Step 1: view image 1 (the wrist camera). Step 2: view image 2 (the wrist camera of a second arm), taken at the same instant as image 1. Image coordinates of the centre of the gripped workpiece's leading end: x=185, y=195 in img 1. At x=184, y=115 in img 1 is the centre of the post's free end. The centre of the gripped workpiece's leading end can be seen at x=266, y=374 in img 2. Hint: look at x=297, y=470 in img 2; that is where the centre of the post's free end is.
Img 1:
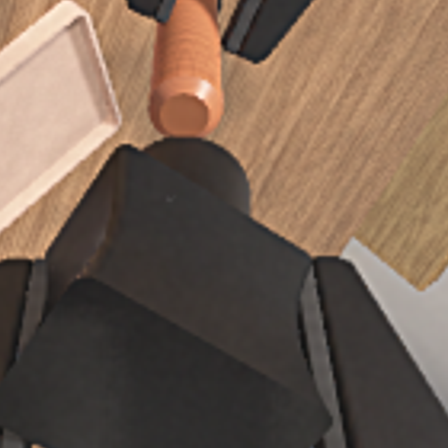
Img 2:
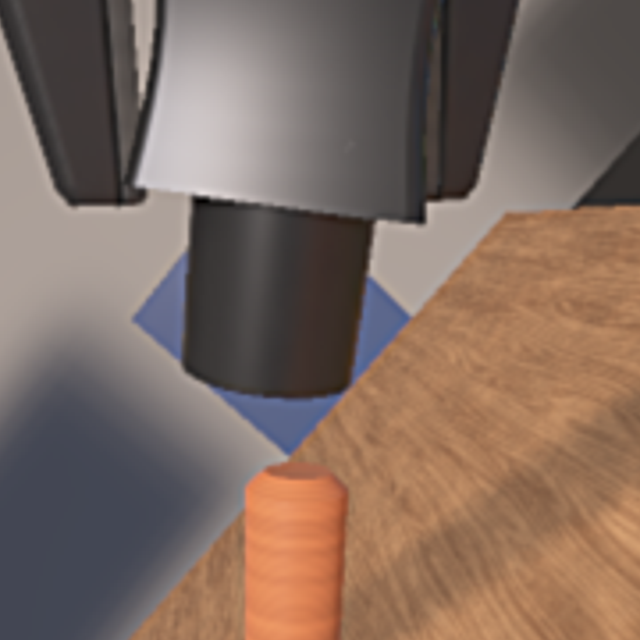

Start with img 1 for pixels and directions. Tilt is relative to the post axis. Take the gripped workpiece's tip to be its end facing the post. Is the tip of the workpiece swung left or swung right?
It's swung right.
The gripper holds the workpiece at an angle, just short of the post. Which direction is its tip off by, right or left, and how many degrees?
Right, 3 degrees
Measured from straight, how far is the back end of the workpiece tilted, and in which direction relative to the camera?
6°, toward the camera
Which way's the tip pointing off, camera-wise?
Away from the camera.
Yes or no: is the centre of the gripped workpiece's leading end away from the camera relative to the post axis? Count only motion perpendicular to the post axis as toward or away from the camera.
Yes
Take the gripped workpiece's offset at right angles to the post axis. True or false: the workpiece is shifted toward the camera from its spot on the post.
False
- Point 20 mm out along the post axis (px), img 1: x=182, y=196
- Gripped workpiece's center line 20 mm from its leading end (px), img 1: x=174, y=274
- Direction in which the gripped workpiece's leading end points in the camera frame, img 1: [0.09, -0.48, 0.87]
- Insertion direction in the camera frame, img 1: [0.04, -0.58, 0.81]
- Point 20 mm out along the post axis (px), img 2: x=304, y=254
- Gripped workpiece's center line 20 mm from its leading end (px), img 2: x=289, y=158
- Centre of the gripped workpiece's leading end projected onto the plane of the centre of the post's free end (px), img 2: x=265, y=453
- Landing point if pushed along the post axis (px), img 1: x=185, y=163
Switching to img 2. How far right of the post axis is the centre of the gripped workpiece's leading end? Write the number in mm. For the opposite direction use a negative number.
-3.4
